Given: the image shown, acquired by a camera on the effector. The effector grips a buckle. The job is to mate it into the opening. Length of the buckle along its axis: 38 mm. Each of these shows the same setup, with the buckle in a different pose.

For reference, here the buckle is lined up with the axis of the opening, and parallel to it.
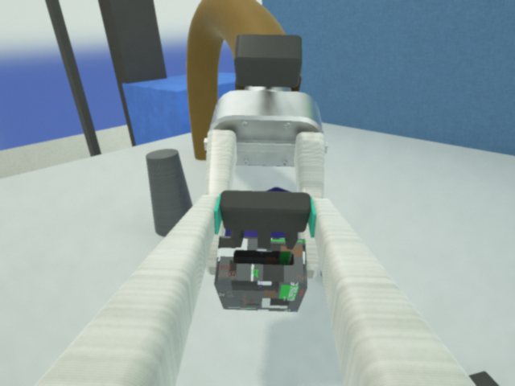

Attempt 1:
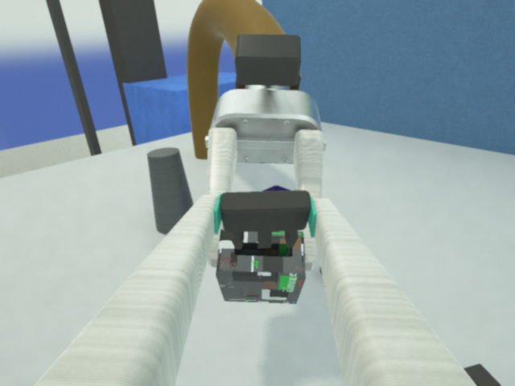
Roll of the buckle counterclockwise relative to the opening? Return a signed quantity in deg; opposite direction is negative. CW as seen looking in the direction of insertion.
+4.0
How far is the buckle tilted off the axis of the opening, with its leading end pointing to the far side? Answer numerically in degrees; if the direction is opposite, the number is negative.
0.0
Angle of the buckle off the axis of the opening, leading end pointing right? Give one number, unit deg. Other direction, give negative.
0.0
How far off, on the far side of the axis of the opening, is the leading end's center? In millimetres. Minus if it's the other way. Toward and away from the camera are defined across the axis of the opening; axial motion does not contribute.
-5.8
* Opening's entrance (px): x=263, y=249
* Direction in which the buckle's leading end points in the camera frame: [0.00, 0.53, 0.85]

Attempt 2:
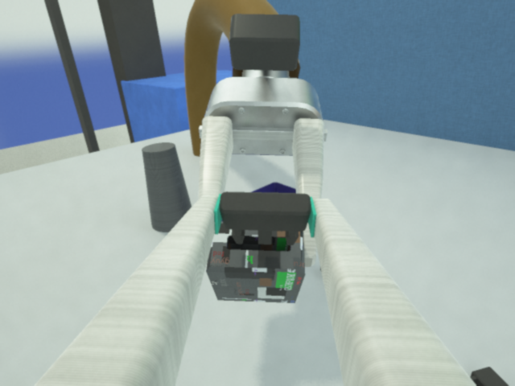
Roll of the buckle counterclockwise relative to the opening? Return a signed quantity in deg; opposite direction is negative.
0.0
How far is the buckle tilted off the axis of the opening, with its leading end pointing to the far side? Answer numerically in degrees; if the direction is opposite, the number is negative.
+4.2
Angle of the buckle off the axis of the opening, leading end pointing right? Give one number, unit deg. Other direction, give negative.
+0.8
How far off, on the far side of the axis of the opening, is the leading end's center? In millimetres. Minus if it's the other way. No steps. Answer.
-0.1
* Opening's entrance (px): x=258, y=243
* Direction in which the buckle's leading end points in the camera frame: [0.02, 0.47, 0.88]

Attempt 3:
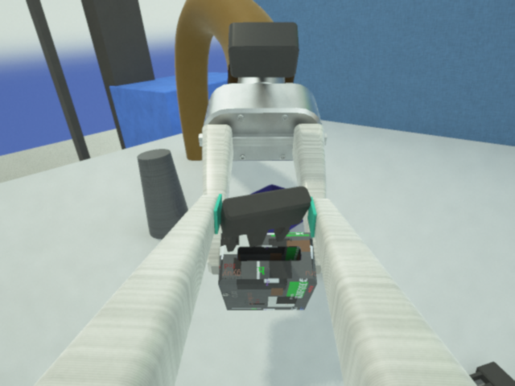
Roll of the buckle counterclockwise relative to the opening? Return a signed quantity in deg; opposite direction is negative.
+15.4
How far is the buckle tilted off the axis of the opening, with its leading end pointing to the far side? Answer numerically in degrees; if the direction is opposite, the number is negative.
+1.6
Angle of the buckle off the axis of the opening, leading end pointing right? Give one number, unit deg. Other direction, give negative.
-8.9
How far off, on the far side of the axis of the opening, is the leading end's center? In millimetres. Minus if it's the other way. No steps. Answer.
+2.6
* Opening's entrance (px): x=269, y=253
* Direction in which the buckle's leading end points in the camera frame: [-0.15, 0.50, 0.85]

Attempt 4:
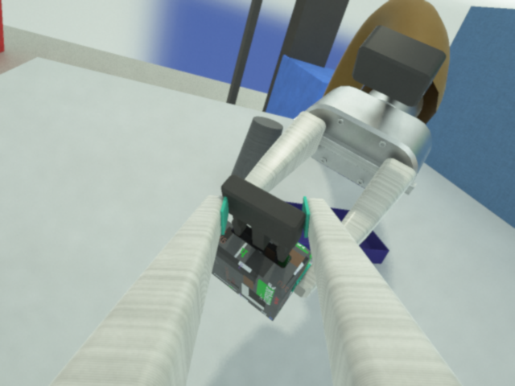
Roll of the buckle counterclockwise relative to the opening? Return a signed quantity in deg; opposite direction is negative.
+3.3
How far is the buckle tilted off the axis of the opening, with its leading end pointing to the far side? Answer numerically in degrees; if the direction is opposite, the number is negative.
-0.6
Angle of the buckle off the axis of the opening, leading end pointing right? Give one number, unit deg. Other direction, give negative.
+2.4
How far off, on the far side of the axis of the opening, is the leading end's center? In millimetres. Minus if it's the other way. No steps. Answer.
+0.4
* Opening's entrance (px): x=260, y=243
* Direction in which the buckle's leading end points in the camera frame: [0.00, 0.53, 0.85]

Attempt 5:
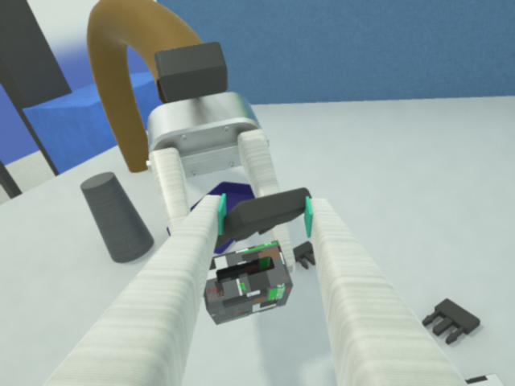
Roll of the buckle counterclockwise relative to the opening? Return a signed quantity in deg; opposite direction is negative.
+9.1
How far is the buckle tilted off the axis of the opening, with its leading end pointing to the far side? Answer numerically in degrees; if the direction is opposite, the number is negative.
+6.2
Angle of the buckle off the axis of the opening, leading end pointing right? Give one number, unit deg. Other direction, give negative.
-25.5
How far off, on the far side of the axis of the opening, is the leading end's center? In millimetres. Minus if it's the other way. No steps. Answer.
+7.4
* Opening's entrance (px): x=245, y=269
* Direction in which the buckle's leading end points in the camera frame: [-0.45, 0.40, 0.80]

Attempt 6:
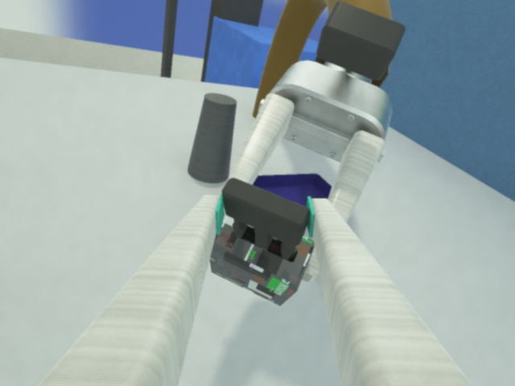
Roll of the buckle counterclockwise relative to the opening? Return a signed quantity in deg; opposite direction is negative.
-1.7
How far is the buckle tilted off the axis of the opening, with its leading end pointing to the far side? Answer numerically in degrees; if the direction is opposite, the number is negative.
-4.1
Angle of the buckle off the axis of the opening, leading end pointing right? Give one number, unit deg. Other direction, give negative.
+7.0
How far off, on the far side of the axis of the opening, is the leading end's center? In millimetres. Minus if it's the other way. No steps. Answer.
-2.1
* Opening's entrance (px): x=266, y=242
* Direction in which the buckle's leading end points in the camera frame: [0.00, 0.53, 0.85]

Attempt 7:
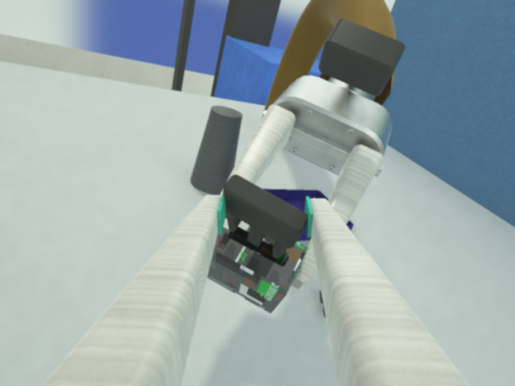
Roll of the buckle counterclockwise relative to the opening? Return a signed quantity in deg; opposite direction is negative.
-2.9
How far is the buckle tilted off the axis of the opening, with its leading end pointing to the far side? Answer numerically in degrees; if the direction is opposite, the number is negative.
0.0
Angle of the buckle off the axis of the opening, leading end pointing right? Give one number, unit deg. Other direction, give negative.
-0.2
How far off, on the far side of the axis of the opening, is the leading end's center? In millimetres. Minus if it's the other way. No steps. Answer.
+0.4
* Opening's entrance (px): x=258, y=245
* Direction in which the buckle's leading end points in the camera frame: [-0.10, 0.48, 0.87]
